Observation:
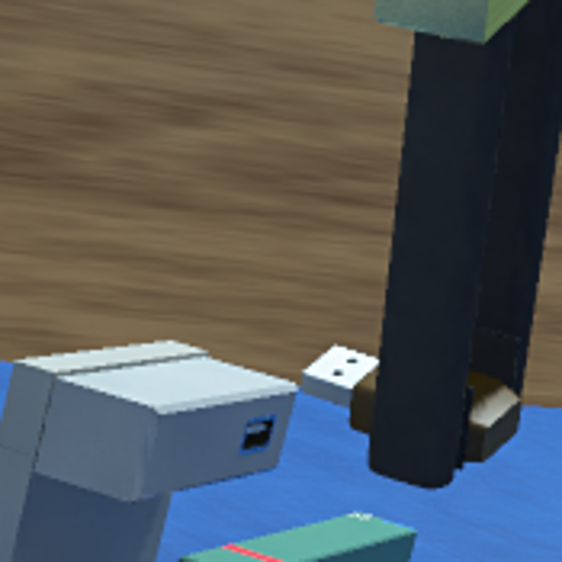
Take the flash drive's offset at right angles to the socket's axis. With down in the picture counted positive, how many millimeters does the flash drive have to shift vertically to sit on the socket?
15.0 mm
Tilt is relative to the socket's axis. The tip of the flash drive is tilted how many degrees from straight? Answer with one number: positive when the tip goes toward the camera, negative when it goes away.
-4.4°
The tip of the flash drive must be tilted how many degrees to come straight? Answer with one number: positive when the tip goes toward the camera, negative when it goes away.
+4.4°
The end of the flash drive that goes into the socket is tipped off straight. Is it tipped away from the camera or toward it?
away
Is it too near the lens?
Yes
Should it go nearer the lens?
No
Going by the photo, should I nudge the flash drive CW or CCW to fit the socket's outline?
Nudge it 24.4° CW.
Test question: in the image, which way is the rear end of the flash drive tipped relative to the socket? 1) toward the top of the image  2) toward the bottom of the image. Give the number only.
2
